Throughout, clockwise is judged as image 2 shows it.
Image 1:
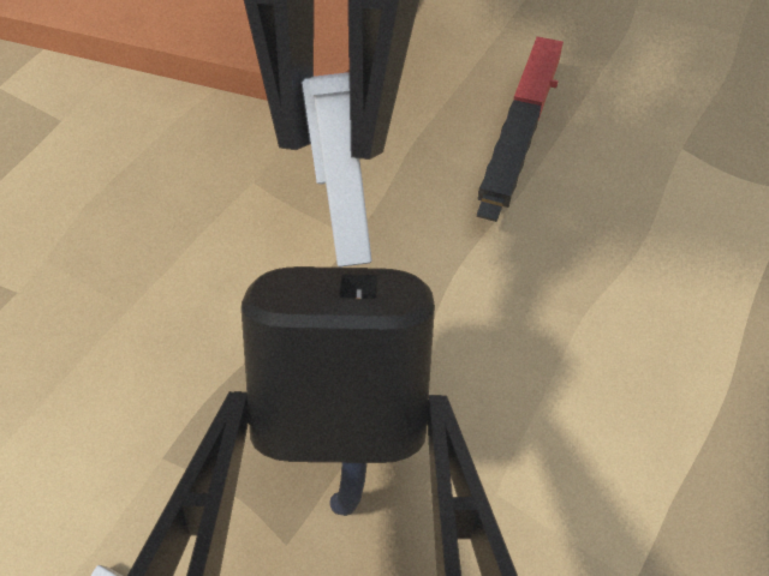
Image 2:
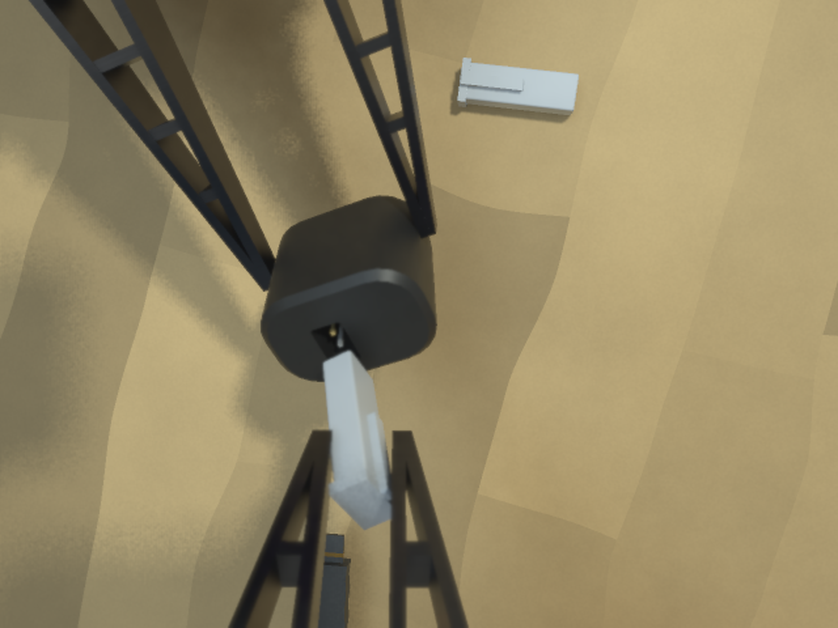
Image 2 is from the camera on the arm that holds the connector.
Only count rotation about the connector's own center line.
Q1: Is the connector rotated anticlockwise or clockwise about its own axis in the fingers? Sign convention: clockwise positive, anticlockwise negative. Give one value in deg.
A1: -27
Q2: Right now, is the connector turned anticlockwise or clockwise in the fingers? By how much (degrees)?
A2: 27° anticlockwise
